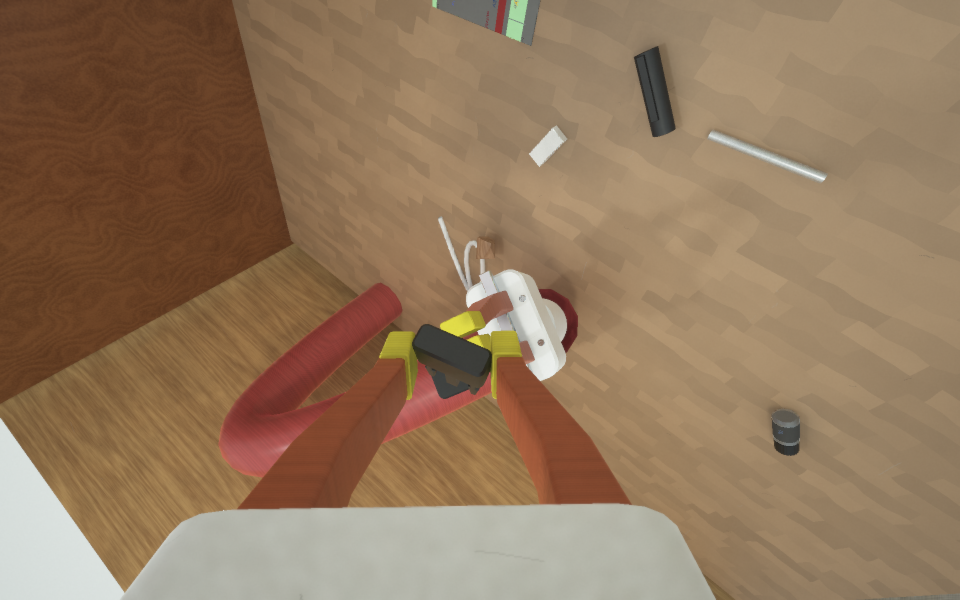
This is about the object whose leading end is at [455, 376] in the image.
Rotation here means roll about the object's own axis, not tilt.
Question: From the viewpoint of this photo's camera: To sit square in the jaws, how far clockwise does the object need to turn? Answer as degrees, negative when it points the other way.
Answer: -25
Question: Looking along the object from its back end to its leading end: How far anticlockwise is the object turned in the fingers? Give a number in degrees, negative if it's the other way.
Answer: -25
